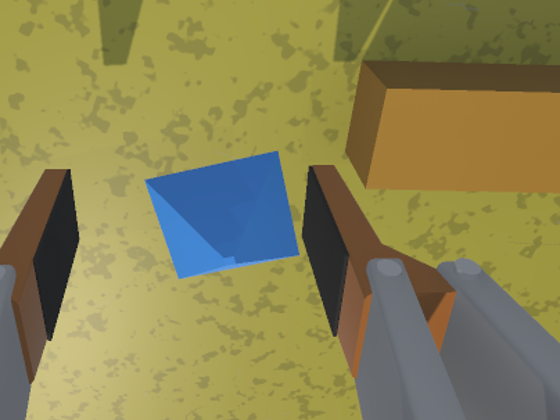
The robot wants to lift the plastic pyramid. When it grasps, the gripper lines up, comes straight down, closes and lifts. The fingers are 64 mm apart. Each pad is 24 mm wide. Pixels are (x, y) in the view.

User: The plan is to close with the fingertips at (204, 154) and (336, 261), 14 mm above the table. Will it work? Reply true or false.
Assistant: false
